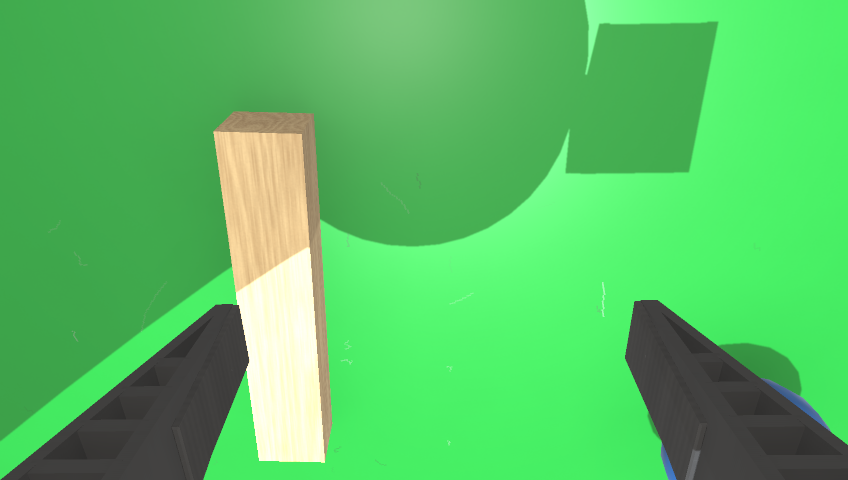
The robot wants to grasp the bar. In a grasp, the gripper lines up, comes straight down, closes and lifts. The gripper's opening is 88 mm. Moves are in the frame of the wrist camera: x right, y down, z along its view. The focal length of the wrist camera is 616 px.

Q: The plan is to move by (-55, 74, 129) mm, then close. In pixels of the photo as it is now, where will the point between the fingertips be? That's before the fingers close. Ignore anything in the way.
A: (305, 455)

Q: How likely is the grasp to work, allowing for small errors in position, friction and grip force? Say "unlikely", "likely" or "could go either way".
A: could go either way

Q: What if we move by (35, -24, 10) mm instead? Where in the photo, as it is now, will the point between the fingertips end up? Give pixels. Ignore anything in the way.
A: (578, 229)

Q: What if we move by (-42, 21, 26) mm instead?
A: (280, 394)
